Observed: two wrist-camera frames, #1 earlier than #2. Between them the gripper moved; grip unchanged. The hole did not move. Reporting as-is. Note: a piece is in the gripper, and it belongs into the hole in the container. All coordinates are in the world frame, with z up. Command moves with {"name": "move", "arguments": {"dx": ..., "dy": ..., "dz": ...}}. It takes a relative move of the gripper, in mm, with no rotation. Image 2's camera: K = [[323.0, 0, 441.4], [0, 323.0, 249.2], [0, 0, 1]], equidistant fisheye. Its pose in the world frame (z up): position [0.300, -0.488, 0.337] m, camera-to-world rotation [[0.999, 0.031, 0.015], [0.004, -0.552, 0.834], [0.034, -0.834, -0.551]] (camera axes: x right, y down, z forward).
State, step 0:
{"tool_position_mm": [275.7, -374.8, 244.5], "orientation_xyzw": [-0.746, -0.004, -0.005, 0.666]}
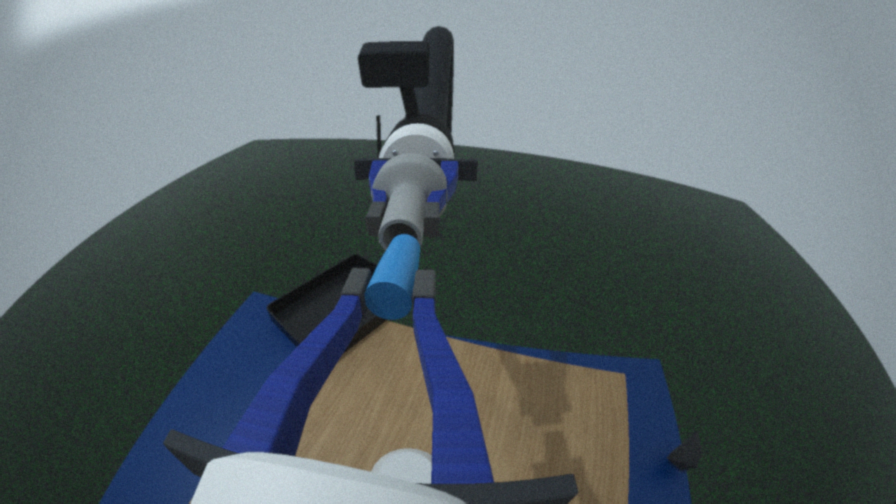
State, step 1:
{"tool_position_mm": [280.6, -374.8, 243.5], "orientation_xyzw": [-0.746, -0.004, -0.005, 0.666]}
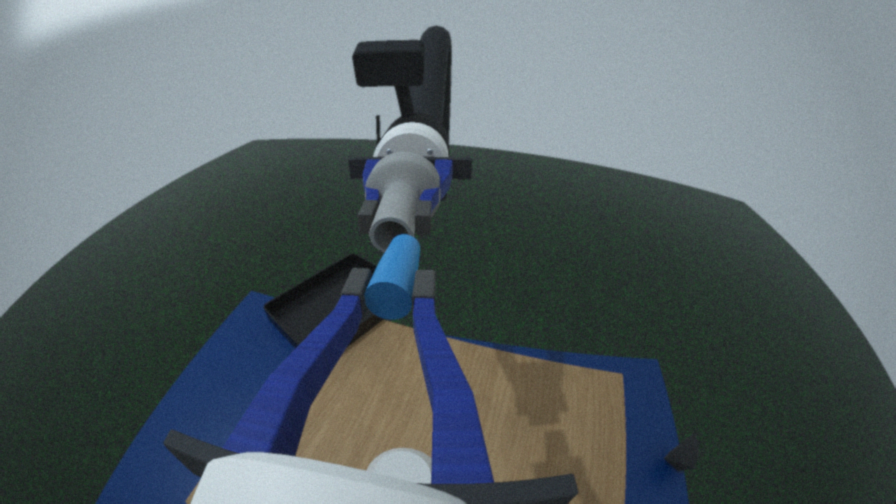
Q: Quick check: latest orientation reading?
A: [-0.746, -0.004, -0.005, 0.666]

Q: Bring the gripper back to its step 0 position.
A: {"name": "move", "arguments": {"dx": -4.9, "dy": 0.0, "dz": 1.0}}
